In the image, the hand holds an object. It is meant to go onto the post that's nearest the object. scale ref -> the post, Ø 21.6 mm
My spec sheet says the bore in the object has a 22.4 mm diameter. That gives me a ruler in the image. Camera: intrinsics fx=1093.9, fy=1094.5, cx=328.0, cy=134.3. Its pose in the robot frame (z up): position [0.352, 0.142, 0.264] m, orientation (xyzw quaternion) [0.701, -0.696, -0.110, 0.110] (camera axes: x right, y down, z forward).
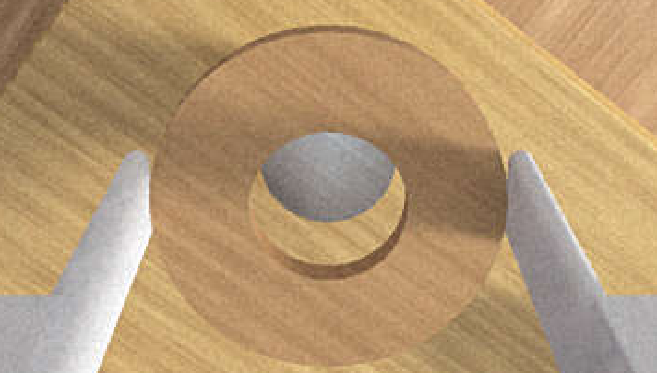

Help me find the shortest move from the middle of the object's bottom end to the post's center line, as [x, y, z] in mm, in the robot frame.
[0.2, 0.1, 0.0]
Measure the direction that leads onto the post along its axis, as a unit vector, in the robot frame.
[0.00, 0.00, -1.00]
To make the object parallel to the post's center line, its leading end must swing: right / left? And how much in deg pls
0.0°
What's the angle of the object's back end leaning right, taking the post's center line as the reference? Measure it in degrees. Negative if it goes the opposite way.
0.0
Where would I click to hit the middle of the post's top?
(327, 159)
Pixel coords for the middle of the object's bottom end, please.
(328, 194)
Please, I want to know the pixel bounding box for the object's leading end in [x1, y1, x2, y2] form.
[154, 24, 501, 349]
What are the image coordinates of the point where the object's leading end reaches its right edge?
(501, 195)
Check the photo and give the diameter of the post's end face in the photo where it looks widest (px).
136 px
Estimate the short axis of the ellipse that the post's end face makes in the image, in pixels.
128 px
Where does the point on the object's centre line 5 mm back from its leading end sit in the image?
(328, 207)
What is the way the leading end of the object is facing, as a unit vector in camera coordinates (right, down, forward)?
[0.00, -0.31, 0.95]
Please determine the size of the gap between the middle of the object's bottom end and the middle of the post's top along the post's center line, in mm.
15 mm
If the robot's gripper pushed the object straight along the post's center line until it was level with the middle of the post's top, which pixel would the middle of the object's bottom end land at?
(328, 160)
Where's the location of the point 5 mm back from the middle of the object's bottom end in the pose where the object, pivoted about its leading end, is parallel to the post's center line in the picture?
(328, 207)
